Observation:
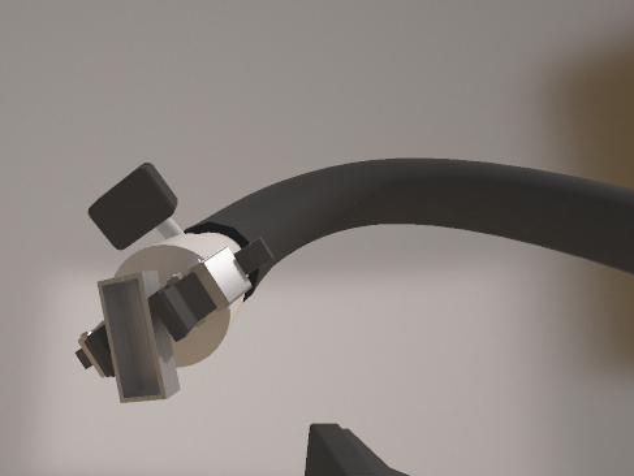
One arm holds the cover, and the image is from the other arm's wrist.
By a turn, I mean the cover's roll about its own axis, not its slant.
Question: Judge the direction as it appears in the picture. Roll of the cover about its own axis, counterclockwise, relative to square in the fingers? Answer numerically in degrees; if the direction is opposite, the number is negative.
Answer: -19.1

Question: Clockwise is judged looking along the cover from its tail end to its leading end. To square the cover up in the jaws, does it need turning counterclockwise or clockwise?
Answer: clockwise

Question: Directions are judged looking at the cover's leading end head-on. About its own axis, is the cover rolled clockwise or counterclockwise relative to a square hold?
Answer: clockwise

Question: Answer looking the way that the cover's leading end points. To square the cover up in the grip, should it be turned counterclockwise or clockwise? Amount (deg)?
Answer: 19.1 degrees clockwise
